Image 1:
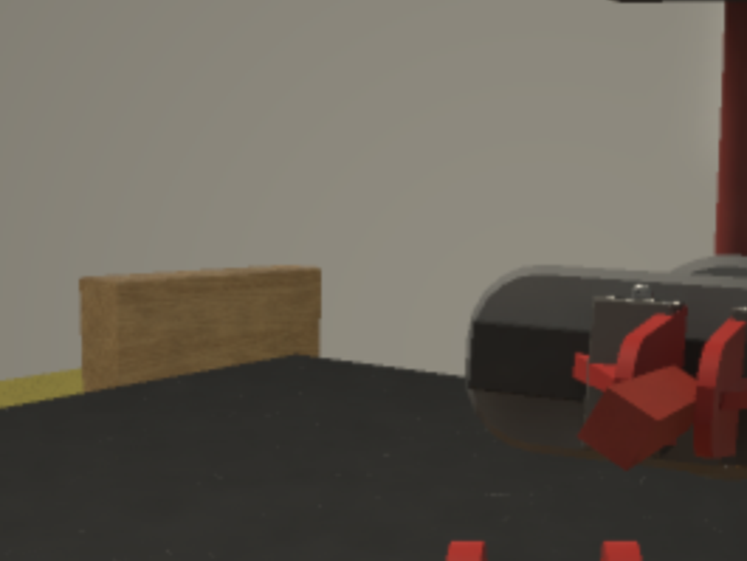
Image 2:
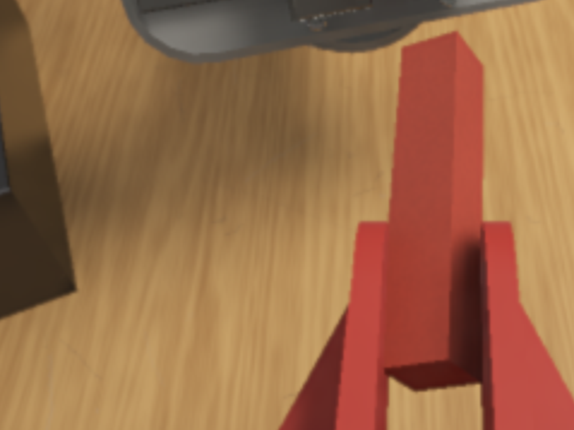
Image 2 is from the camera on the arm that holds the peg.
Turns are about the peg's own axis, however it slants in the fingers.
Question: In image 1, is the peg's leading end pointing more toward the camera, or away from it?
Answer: toward

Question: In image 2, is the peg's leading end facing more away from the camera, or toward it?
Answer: away

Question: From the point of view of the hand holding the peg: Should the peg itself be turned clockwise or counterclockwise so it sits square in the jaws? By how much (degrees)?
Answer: 27° clockwise

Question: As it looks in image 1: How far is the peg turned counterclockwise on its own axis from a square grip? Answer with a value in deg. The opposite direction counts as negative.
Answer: -27
